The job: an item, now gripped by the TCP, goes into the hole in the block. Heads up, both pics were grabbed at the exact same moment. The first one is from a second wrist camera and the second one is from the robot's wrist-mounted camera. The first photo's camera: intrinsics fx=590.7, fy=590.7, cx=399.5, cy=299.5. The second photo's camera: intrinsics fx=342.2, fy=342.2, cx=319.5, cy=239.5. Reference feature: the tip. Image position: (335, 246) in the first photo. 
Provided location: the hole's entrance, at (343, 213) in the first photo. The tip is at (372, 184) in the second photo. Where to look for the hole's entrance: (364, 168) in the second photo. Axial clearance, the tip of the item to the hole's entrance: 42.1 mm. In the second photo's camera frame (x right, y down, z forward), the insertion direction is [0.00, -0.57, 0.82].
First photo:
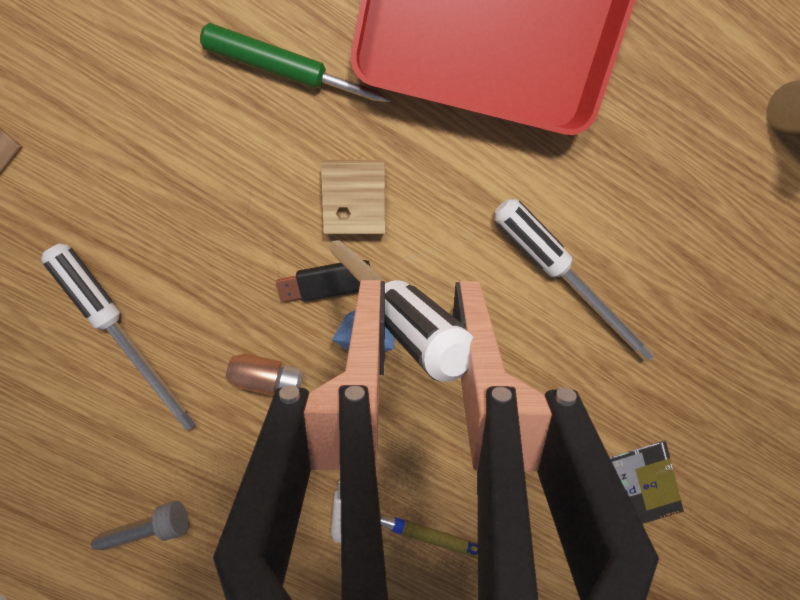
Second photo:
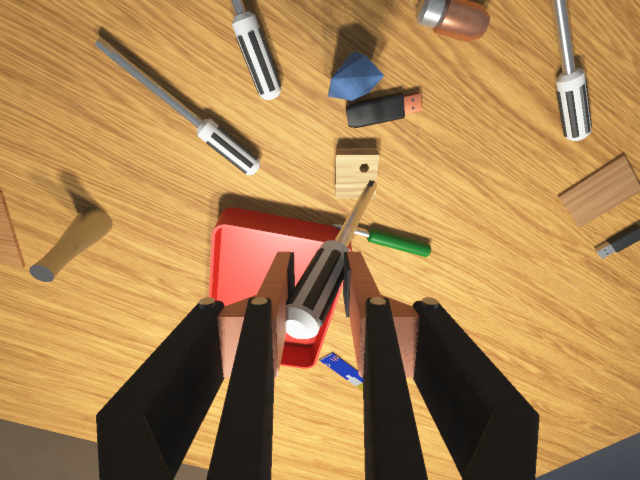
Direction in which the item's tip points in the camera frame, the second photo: [0.34, -0.54, 0.77]
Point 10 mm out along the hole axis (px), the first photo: (341, 217)

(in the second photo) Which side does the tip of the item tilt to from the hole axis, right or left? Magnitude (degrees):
19° right

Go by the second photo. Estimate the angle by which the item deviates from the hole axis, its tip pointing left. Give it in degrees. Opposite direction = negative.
-19

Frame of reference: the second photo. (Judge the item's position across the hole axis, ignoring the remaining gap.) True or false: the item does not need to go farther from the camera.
False
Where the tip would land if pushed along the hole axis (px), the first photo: (343, 226)

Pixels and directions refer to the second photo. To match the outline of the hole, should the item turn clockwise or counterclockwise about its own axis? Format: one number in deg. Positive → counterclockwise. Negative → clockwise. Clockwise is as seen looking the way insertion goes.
+1
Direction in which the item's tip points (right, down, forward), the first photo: [-0.35, -0.32, 0.88]
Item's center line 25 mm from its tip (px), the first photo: (351, 261)
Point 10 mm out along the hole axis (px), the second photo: (365, 173)
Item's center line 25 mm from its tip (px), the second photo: (362, 202)
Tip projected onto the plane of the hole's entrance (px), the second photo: (365, 159)
